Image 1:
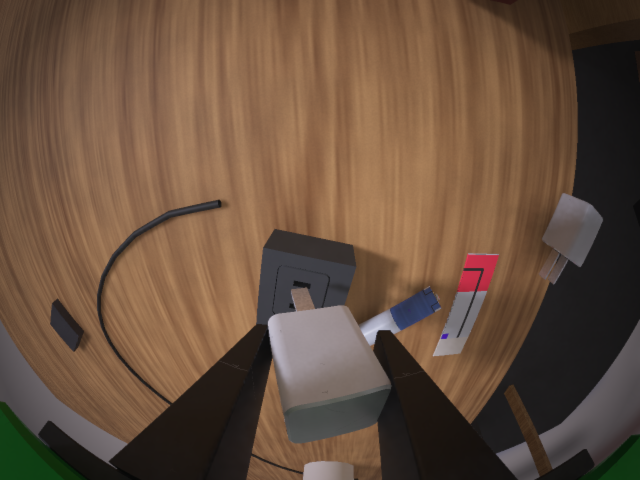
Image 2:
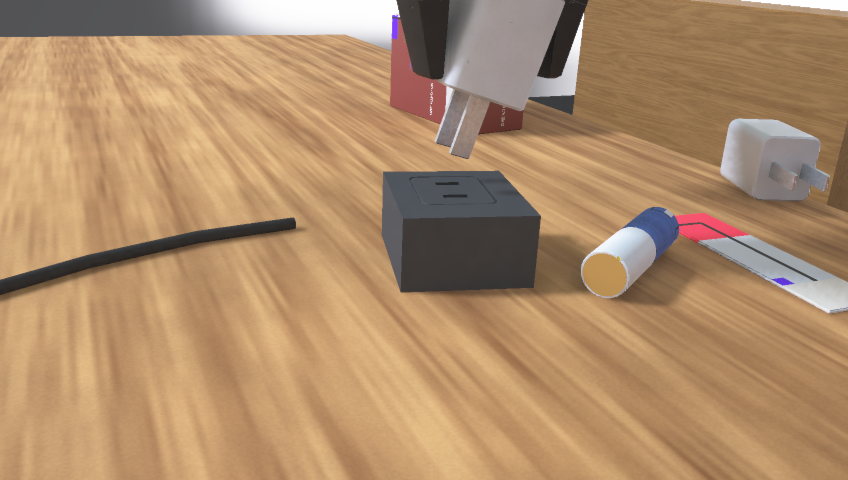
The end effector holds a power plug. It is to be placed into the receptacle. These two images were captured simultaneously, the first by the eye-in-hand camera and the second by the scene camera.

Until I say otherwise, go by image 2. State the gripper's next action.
Swing the power plug's rear end 17 deg to the left and 6 deg toward the viewer, pivoting on its tip. Roll it 10 deg clockwise, as seen from its rear end. Move the power plug 0.8 mm to the right and 4.9 mm toward the viewer. Then slide it straight in.
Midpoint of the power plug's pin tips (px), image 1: [298, 302]
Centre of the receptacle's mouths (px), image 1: [299, 296]
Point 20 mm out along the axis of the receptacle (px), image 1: [293, 326]
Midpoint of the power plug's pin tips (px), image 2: [450, 150]
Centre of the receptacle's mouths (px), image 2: [451, 189]
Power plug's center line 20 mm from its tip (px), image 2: [473, 88]
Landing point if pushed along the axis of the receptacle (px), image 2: [449, 184]
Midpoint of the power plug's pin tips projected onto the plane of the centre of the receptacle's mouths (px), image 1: [302, 287]
